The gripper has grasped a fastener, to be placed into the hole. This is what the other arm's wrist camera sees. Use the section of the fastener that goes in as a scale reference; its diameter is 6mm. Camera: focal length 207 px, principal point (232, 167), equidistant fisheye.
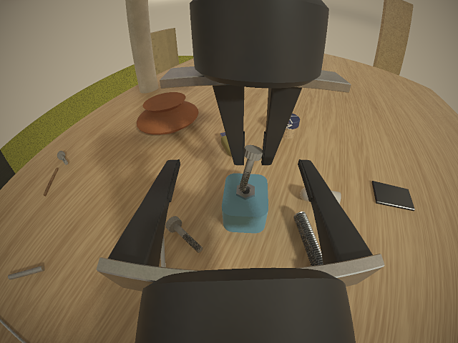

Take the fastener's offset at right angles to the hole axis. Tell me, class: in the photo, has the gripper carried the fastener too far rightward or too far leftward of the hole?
It has carried it too far leftward.
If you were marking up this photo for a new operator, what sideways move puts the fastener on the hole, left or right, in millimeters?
Right, 3.0 mm
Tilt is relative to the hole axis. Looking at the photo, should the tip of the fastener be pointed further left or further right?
It should be pointed further right.
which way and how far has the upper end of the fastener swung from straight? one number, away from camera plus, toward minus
+12°
